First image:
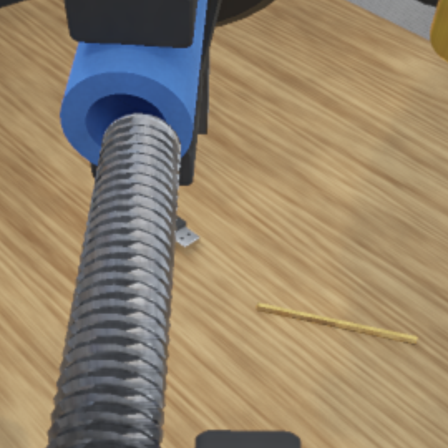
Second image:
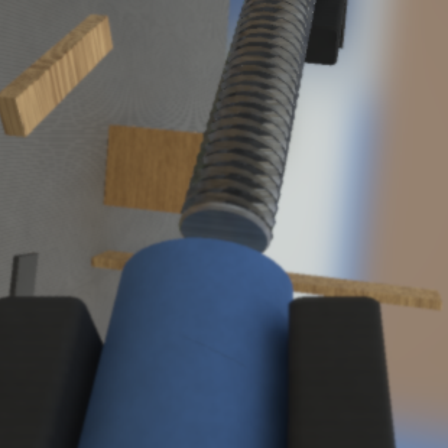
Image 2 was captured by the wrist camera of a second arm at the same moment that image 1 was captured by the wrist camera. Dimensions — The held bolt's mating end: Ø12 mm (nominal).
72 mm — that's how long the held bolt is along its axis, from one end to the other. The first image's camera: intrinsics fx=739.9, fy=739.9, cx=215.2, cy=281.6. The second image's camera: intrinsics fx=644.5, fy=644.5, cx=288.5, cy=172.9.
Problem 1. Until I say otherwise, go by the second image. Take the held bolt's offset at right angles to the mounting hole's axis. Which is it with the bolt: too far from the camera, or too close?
Too close to the camera, 3.3 mm.

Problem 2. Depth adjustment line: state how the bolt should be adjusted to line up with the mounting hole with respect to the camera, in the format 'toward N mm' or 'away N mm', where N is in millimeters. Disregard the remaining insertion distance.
away 3.3 mm

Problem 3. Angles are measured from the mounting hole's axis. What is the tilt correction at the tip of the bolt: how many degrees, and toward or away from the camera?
4° toward the camera

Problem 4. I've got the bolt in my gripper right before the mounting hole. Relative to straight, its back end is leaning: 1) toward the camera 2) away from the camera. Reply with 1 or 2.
1
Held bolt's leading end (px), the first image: (141, 145)
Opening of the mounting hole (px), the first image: (126, 126)
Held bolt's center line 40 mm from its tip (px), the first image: (115, 362)
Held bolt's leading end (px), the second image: (224, 236)
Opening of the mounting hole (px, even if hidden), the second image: (207, 288)
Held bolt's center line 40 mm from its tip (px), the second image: (272, 32)
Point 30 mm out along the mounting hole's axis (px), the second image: (231, 118)
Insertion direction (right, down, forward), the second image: [-0.04, 0.74, -0.67]
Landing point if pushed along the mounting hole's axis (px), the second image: (219, 275)
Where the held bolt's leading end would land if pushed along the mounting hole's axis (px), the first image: (145, 119)

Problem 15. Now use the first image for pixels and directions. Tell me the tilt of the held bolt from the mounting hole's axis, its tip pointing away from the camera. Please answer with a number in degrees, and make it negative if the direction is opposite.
+6
